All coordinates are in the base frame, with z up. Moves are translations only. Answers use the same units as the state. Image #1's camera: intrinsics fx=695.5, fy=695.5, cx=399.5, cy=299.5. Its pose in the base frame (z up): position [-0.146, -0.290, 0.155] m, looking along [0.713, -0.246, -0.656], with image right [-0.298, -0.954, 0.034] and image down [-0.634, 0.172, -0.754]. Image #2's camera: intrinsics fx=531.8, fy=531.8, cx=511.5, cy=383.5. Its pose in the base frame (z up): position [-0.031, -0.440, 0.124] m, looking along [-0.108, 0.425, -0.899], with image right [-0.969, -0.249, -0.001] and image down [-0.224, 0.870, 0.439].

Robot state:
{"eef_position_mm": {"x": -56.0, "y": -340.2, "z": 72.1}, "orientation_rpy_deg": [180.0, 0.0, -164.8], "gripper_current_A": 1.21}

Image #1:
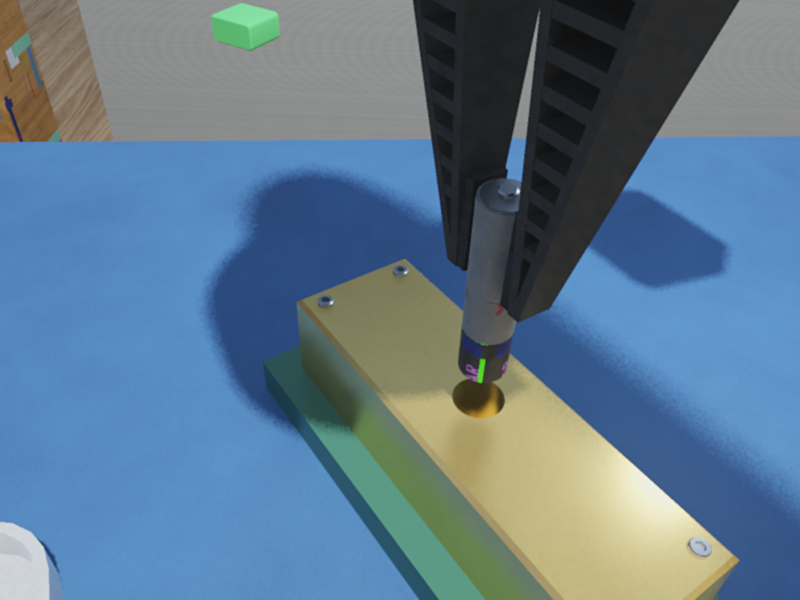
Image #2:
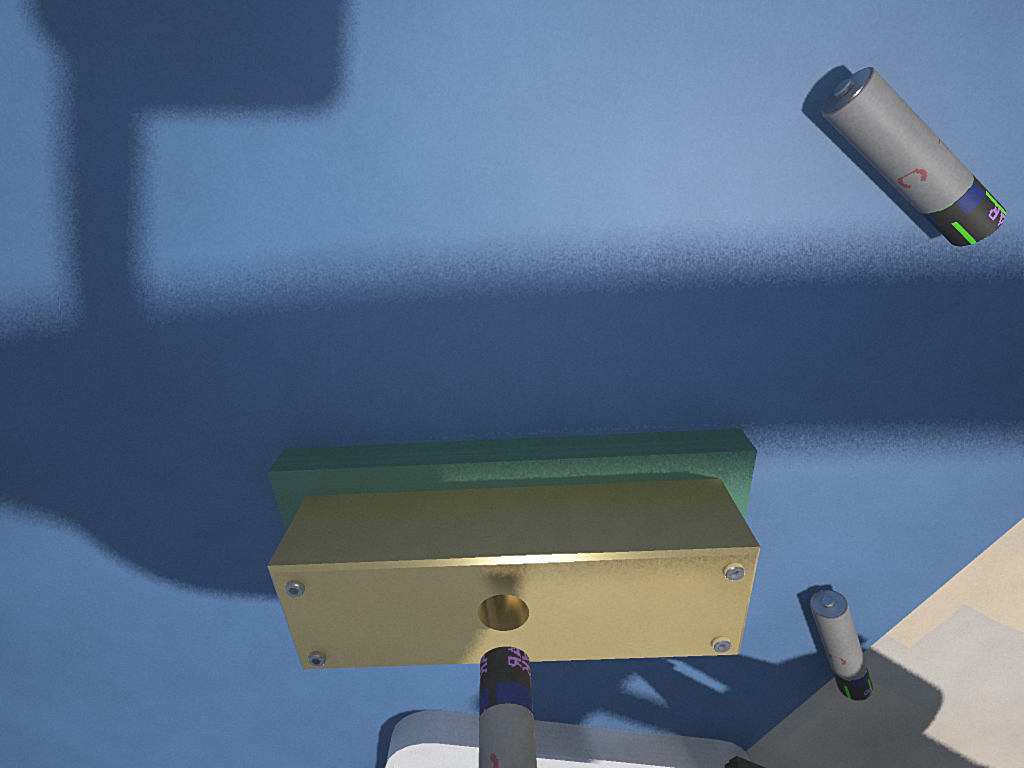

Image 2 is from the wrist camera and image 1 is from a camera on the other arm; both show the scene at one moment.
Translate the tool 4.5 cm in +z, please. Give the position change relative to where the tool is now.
{"x": 0.0, "y": 0.0, "z": 45.0}
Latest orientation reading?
[180.0, 0.0, -164.8]
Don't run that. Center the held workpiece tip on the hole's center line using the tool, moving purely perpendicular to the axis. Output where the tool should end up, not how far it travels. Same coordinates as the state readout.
{"x": -55.4, "y": -340.9, "z": 72.1}
